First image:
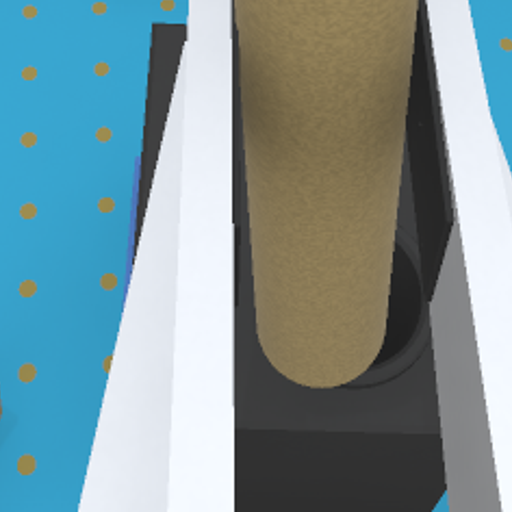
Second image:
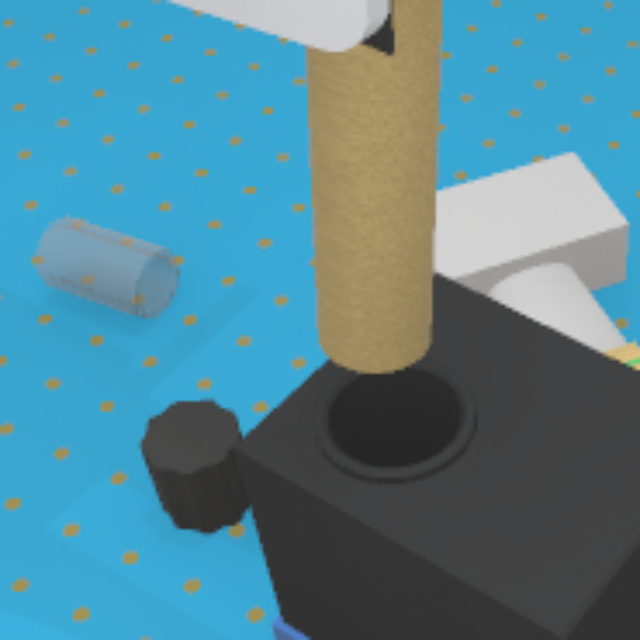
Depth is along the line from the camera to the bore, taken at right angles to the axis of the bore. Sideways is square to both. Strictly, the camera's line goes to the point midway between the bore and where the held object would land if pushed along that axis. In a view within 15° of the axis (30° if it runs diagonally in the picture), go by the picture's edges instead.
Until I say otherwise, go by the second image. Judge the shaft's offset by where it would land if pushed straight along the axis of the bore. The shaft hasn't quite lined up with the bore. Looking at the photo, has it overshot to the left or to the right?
It has overshot to the left.
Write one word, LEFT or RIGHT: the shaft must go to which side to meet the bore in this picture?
RIGHT
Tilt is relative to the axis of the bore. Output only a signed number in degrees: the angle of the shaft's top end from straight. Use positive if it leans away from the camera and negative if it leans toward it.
4
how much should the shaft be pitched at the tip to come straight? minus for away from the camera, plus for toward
-4°
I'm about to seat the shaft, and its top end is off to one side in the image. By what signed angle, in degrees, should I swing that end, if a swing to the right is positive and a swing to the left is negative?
-6°
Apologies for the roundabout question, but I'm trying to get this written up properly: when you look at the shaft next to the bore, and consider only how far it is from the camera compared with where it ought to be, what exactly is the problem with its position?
It's too far from the camera
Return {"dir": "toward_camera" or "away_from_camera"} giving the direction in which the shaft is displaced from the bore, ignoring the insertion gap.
{"dir": "away_from_camera"}
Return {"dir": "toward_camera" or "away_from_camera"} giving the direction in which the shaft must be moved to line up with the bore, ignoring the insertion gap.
{"dir": "toward_camera"}
